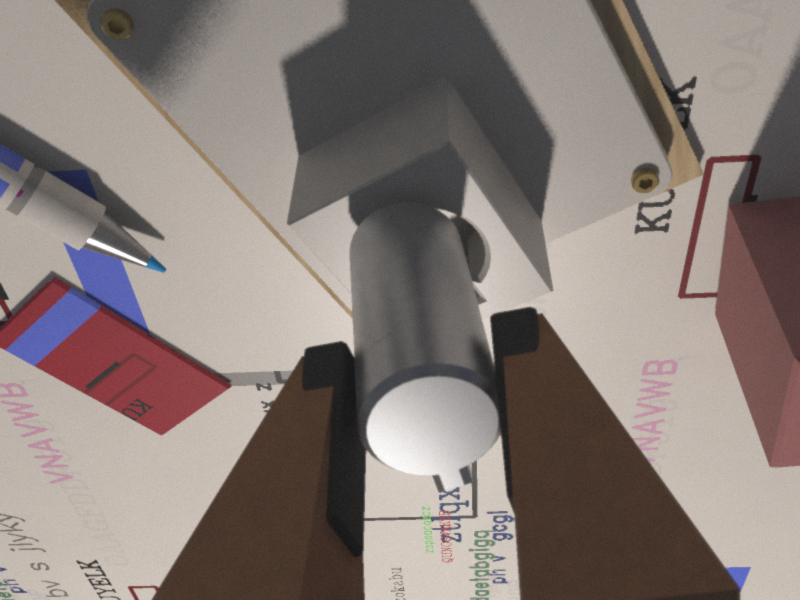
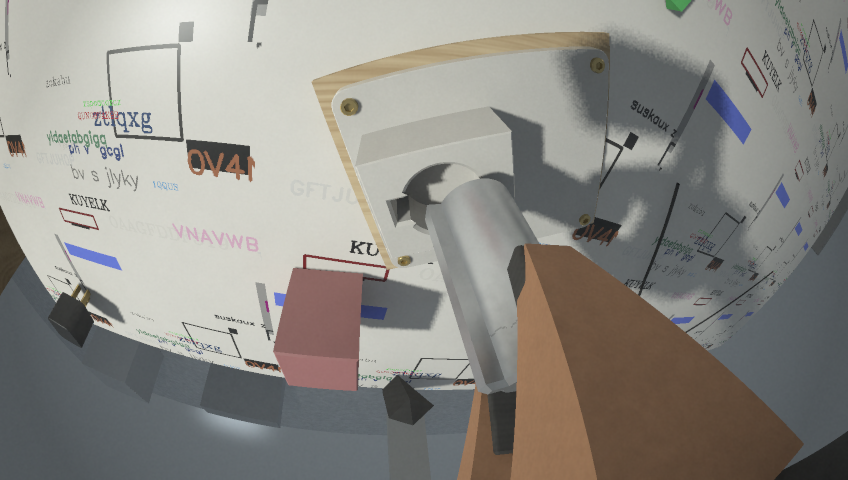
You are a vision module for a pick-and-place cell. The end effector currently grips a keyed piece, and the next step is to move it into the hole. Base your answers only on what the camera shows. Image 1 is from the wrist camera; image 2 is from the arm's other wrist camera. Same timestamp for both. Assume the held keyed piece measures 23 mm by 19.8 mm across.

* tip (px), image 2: (473, 205)
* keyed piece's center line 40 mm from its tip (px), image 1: (428, 397)

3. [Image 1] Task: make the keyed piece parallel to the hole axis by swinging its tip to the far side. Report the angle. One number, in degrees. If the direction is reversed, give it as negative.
-10

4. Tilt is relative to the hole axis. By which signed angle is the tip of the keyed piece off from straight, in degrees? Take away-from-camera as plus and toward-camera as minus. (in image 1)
+10°

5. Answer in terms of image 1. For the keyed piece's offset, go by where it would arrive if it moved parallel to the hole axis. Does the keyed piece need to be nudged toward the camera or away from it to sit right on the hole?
Away from it
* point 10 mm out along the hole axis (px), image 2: (451, 224)
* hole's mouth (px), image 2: (445, 202)

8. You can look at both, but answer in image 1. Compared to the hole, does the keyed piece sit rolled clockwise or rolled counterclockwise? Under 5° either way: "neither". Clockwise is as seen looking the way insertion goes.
clockwise

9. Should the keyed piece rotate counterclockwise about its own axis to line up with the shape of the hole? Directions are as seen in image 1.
yes
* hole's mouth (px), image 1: (424, 259)
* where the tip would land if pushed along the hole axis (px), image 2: (470, 197)

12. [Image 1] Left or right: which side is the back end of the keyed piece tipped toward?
Right
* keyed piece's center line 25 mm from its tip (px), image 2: (509, 284)

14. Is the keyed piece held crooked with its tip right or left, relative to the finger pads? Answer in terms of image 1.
left

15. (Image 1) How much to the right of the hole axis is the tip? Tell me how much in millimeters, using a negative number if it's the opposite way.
-3.5
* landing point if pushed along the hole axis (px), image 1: (405, 234)
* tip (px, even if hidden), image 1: (405, 249)
